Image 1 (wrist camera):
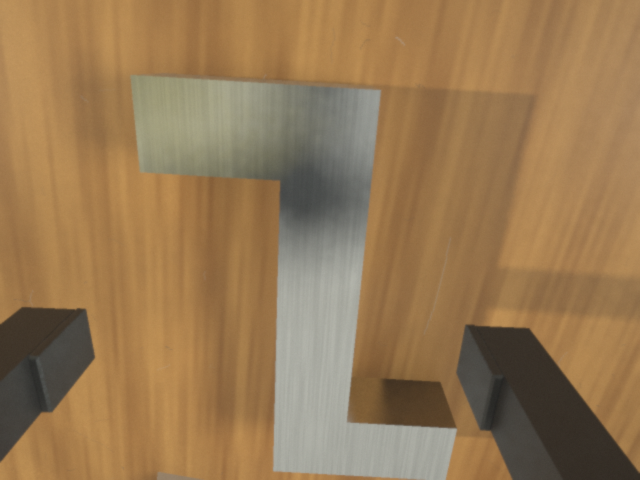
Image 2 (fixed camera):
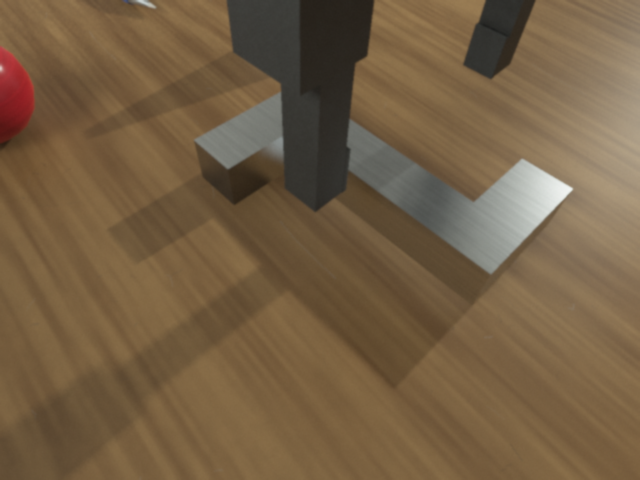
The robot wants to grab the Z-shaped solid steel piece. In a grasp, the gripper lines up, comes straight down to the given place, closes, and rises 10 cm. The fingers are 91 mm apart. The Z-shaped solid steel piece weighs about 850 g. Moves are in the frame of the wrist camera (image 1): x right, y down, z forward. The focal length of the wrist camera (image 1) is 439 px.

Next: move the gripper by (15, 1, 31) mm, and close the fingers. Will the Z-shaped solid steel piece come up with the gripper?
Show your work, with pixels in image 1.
Open fingertips: (190, 314) and (476, 326)
Their height above the table: 14 mm
Way in: clear.
The fingers overlap it by 9 mm from their tips.
Width at the pads: 24 mm
Once gripped, the pads press on it head-on.
Weight: about 850 g
Center of mass: (317, 296), 7 mm horizontally from the middle of where it's gripped
The pads can hold that.
Answer: Yes
